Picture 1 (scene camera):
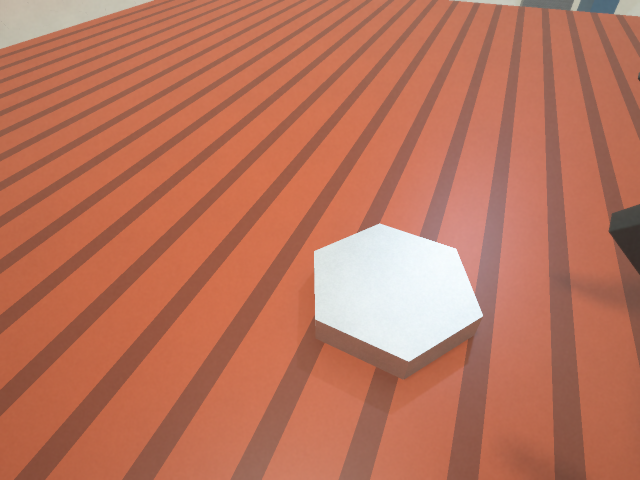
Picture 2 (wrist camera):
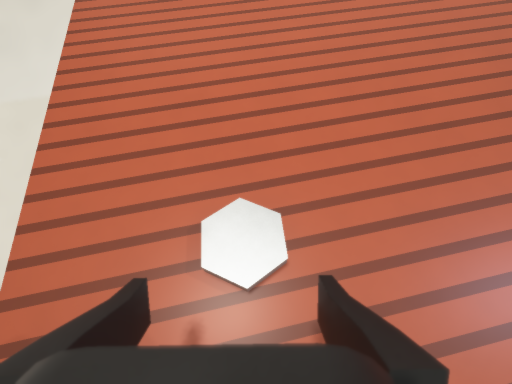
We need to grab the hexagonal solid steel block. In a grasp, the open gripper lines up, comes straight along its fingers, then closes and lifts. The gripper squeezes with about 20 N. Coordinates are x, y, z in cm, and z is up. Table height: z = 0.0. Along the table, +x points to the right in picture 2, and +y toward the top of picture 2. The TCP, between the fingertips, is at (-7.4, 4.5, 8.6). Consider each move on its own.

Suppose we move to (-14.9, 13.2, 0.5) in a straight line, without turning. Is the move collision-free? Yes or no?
No

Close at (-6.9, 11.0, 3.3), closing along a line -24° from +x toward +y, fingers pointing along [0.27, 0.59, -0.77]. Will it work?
No

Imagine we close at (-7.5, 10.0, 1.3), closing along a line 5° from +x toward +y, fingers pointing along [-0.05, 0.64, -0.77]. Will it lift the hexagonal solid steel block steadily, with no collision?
Yes.

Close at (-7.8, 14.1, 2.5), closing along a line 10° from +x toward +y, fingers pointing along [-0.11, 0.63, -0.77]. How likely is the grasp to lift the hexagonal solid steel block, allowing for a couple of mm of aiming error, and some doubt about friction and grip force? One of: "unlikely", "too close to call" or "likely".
unlikely

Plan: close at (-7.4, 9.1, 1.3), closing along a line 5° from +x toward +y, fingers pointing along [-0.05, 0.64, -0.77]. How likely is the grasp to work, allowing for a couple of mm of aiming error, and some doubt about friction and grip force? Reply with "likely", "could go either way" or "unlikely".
likely

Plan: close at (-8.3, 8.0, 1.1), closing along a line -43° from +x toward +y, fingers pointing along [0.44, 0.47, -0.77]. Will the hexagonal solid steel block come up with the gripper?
No.
